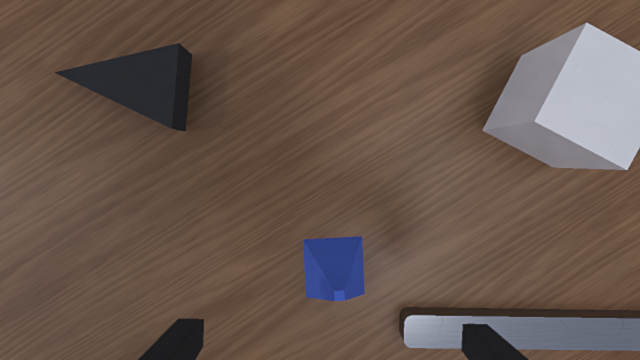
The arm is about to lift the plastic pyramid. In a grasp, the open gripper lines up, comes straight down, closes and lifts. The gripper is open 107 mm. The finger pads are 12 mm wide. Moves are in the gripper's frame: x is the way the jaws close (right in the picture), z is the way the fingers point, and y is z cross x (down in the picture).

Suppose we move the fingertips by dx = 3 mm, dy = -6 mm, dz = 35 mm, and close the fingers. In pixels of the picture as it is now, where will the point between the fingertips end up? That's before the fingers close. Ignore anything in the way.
[335, 289]

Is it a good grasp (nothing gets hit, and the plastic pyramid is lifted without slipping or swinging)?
Yes
